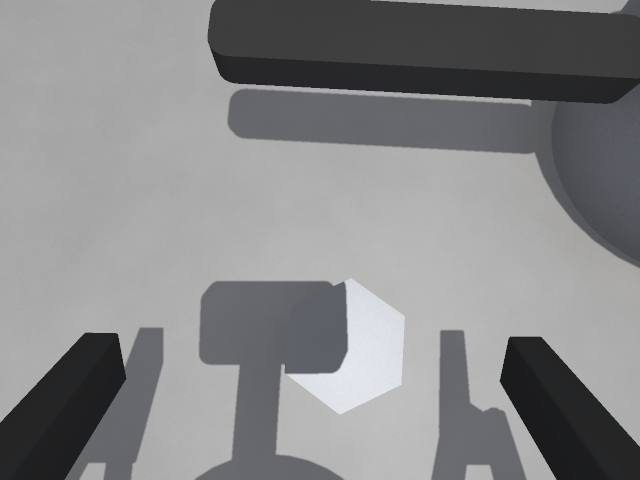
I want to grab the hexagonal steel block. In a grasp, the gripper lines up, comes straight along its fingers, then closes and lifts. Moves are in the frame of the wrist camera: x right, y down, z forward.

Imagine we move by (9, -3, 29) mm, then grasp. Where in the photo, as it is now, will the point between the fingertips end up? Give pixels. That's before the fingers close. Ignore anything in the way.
(341, 328)

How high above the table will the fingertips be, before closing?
24 mm

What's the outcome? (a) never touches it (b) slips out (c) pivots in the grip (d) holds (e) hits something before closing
d

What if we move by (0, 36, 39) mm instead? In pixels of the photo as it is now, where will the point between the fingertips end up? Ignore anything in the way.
(315, 428)

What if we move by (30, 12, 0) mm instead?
(420, 403)

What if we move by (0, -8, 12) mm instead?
(314, 320)

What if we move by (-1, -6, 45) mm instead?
(312, 311)

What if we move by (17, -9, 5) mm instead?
(373, 324)

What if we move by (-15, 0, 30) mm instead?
(272, 335)

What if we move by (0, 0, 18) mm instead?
(314, 343)
